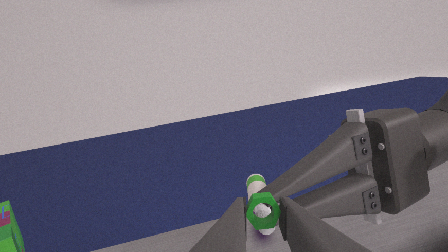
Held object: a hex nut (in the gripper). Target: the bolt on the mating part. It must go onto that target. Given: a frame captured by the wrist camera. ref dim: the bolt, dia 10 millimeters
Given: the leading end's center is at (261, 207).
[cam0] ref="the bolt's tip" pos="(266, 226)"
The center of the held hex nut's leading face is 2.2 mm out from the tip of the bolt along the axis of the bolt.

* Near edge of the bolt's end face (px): (264, 217)
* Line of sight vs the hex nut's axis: 20 degrees
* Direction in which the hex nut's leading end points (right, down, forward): [-0.03, -0.01, 1.00]
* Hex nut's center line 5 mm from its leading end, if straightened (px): (262, 210)
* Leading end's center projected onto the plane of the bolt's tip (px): (261, 206)
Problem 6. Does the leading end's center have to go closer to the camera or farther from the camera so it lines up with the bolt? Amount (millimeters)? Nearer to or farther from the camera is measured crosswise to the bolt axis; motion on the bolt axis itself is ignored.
Farther, 11.5 mm
